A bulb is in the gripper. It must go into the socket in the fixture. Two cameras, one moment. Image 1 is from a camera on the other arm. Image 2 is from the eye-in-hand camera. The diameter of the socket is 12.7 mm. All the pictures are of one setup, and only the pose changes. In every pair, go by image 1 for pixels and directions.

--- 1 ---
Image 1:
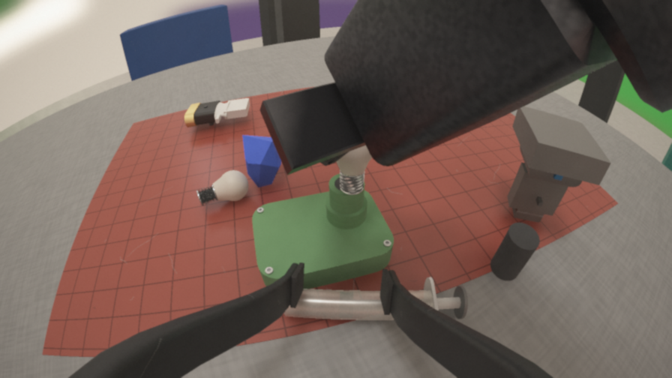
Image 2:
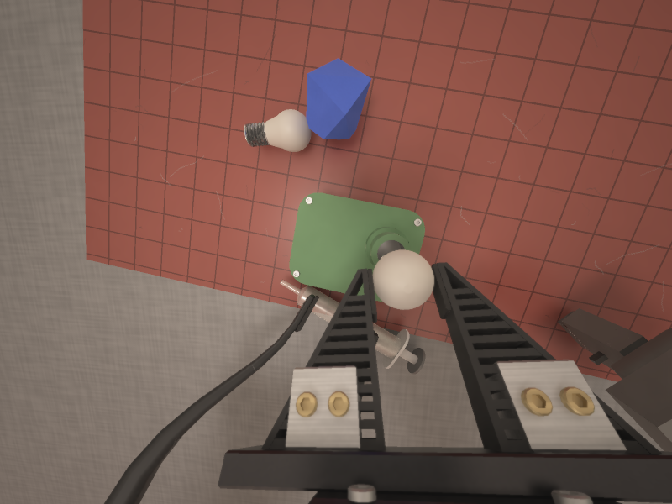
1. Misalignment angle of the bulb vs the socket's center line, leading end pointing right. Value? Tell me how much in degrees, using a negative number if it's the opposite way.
0
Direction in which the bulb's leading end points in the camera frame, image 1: [0.01, 0.76, 0.65]
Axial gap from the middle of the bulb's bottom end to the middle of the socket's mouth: 0 mm

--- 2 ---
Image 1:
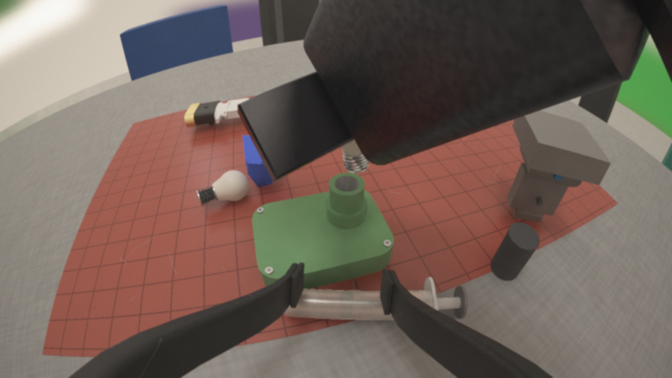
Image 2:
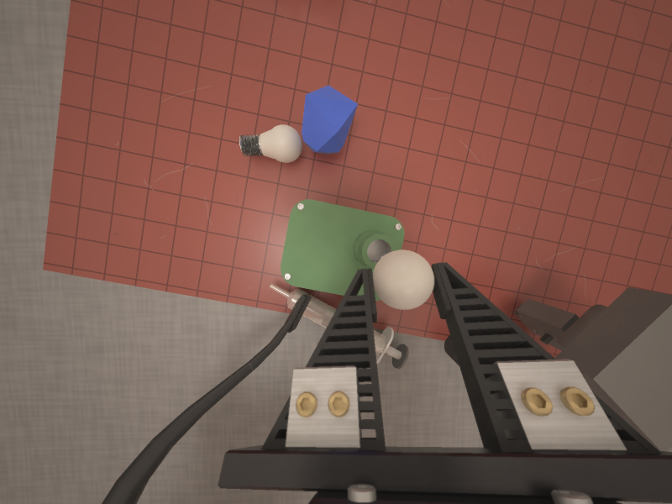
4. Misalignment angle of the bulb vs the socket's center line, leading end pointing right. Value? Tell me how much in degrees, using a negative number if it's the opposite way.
4
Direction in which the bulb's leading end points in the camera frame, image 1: [0.10, 0.66, 0.75]
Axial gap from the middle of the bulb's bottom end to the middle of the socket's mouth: 13 mm

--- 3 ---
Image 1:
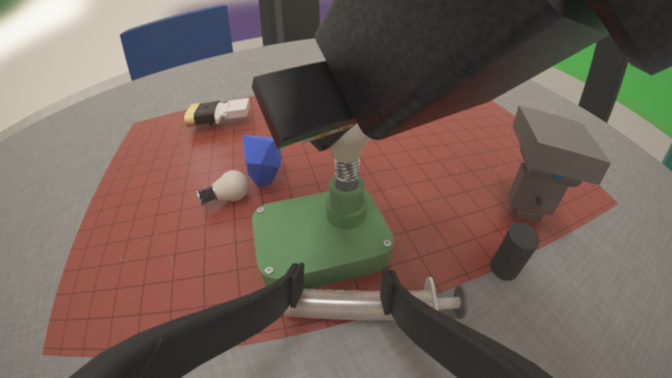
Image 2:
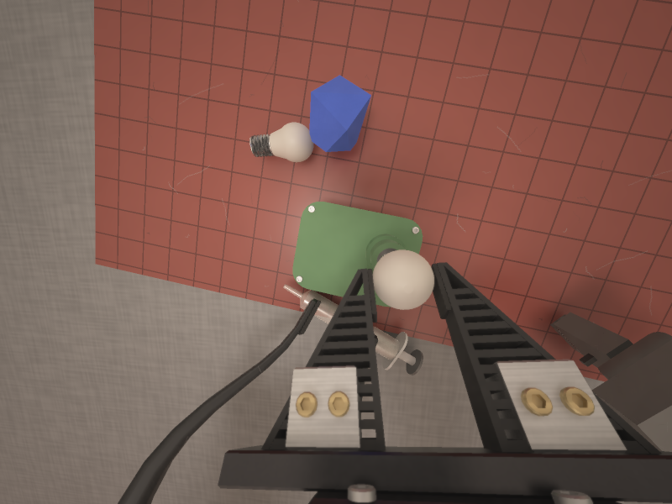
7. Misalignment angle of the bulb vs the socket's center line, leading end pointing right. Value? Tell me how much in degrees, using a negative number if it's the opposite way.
0
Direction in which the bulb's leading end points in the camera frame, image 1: [0.01, 0.76, 0.65]
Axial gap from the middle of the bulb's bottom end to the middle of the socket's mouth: 5 mm

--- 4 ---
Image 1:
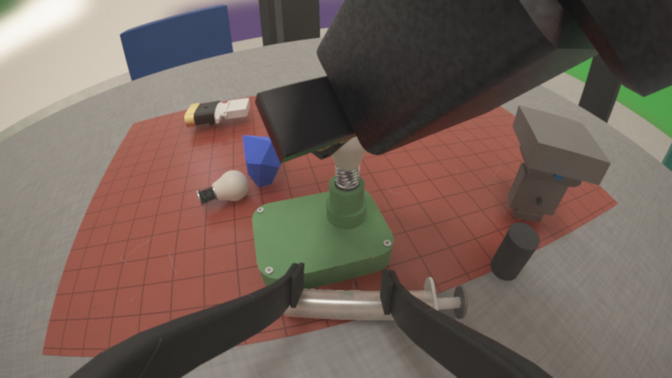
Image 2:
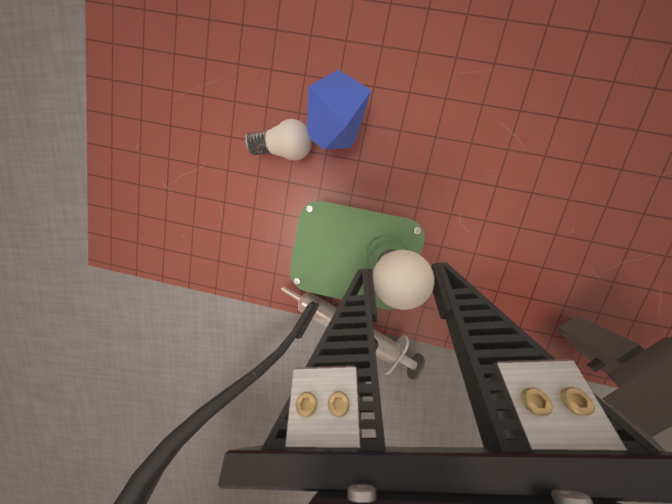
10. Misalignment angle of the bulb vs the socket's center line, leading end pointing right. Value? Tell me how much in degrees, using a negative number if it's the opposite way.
0
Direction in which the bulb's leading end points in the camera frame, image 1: [0.01, 0.76, 0.65]
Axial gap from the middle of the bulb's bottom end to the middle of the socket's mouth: 1 mm

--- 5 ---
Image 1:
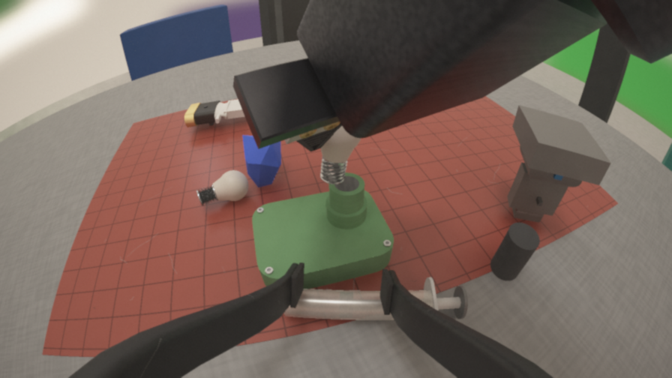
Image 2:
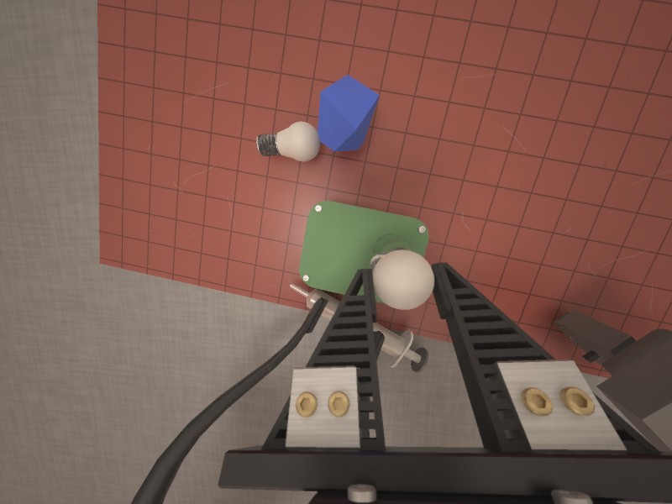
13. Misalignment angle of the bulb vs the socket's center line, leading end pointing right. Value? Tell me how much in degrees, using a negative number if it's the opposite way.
-8
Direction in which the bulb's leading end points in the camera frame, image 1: [-0.12, 0.81, 0.57]
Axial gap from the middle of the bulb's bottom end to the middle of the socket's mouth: 7 mm

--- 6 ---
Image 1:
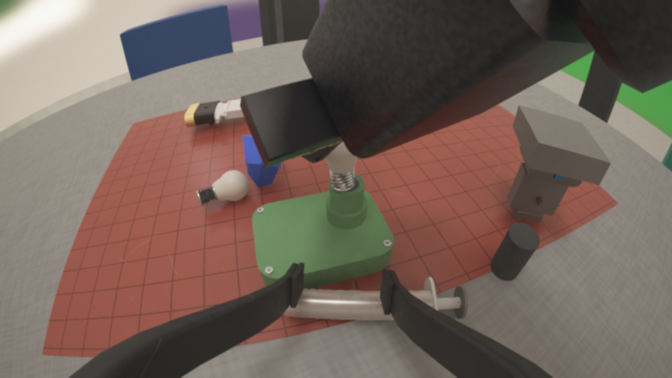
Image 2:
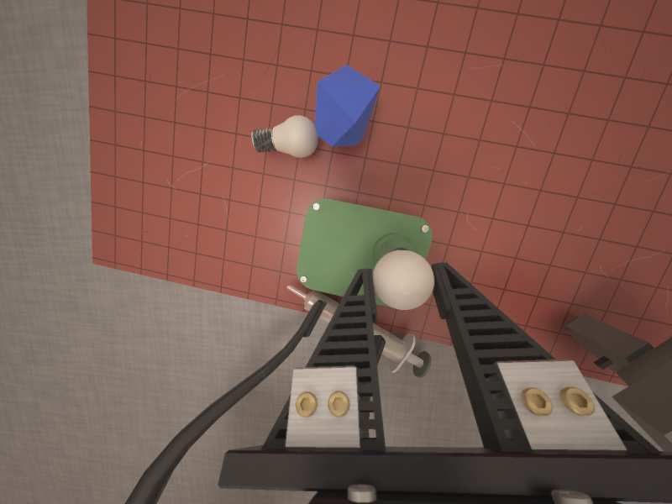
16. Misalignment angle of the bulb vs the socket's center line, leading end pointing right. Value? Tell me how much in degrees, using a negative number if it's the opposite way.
2
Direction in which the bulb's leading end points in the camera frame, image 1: [0.05, 0.73, 0.68]
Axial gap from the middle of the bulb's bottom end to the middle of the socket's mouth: 1 mm
